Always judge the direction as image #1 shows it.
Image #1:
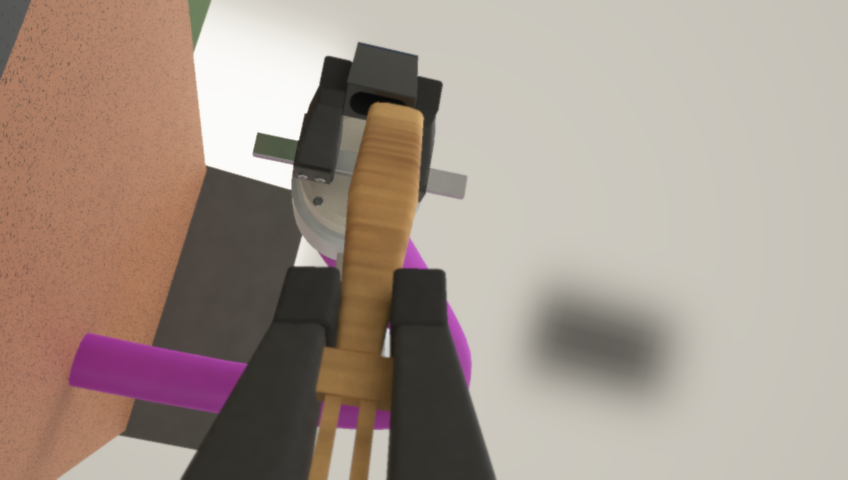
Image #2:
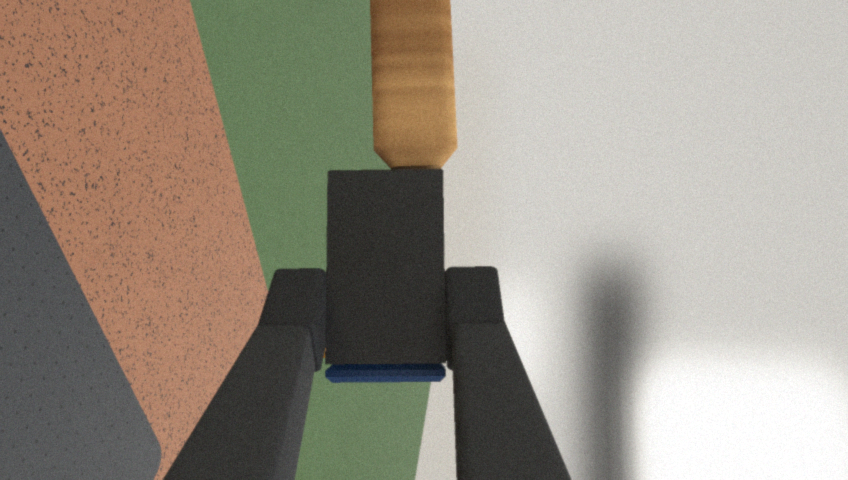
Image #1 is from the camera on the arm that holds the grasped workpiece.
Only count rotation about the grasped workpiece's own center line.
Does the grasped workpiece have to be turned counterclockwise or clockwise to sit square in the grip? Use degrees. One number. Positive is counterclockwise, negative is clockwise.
10
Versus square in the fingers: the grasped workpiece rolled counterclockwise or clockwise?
clockwise
